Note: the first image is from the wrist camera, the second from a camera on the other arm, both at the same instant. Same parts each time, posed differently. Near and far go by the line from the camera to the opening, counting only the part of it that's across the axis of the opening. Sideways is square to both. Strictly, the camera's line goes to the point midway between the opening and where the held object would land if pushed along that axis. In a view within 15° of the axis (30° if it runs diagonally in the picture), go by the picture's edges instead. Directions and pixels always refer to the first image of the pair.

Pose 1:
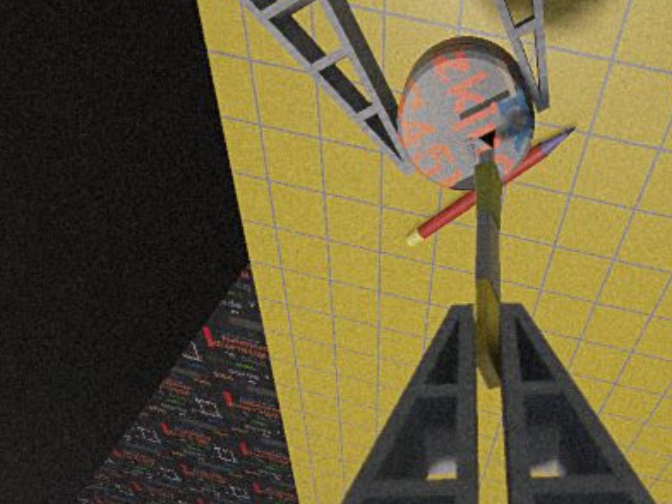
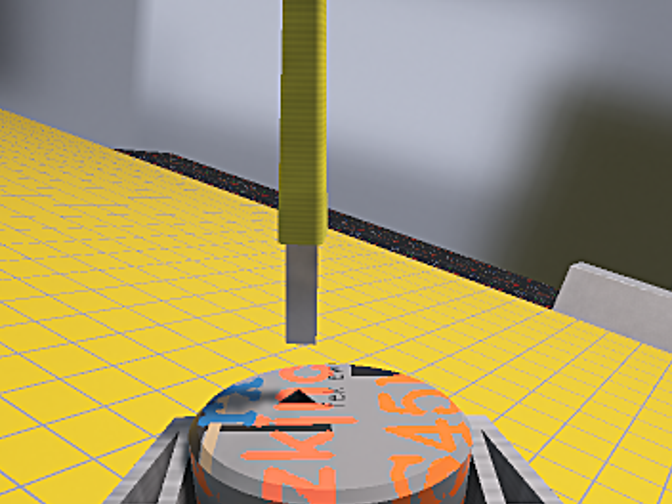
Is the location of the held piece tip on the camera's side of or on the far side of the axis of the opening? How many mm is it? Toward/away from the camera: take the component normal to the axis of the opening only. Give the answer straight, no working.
far side, 1.1 mm
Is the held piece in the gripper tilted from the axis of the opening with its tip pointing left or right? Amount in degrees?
right, 2 degrees
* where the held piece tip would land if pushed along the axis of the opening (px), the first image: [487, 142]
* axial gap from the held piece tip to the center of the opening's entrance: 9.2 mm

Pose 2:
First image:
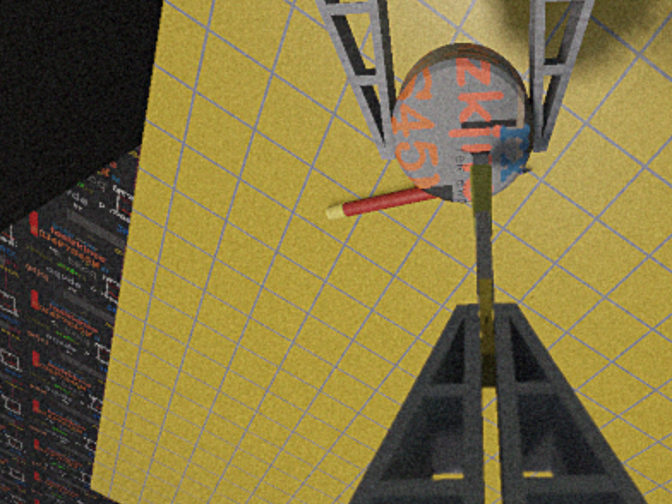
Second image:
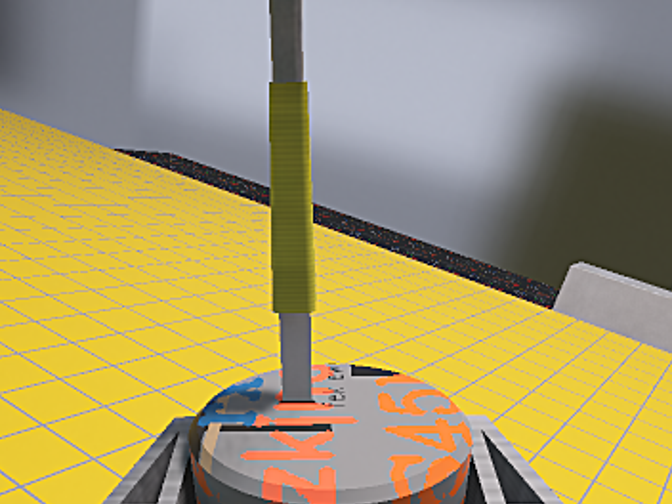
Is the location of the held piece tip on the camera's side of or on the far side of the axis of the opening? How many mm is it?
0.0 mm
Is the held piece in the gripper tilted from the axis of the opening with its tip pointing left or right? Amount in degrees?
0 degrees
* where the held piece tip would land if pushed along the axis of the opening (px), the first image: [480, 157]
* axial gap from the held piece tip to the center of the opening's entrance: 0.1 mm

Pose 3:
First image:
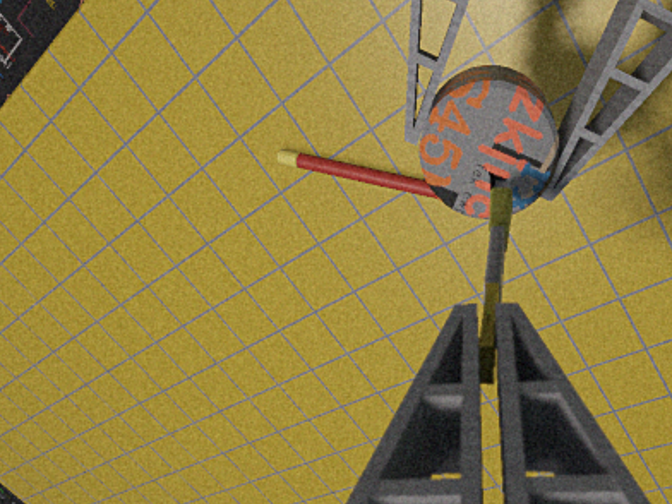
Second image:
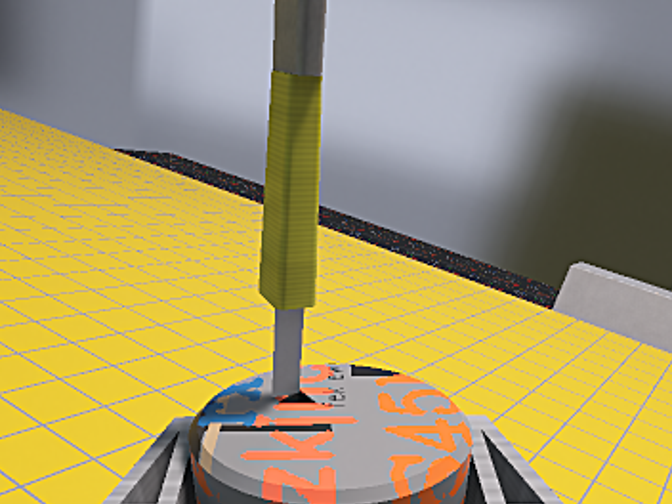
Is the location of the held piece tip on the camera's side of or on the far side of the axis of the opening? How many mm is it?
far side, 1.0 mm
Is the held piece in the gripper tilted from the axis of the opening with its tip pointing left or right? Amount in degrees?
right, 3 degrees
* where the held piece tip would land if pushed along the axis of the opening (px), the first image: [502, 183]
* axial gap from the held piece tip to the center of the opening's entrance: 1.3 mm

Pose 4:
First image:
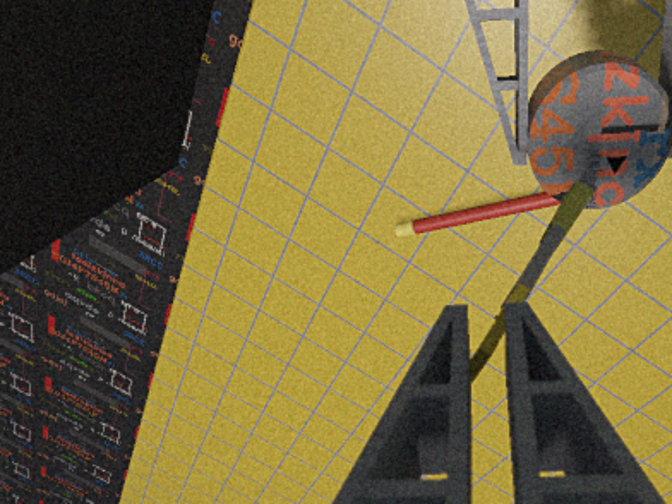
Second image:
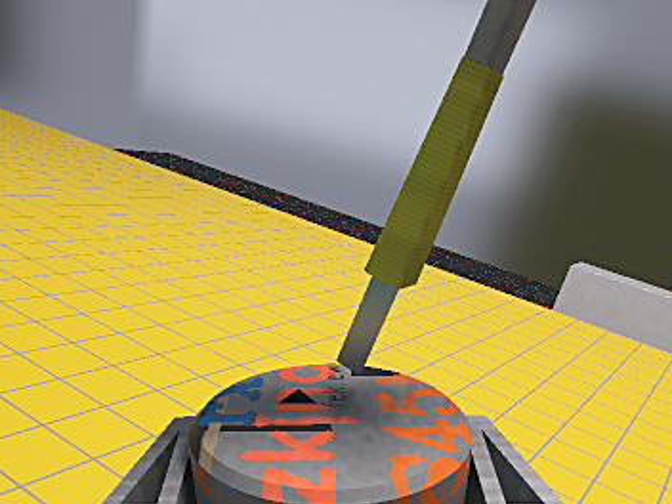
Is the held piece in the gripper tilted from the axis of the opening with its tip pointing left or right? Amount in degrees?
right, 18 degrees
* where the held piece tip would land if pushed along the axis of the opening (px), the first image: [586, 173]
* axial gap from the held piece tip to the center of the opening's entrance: 4.2 mm
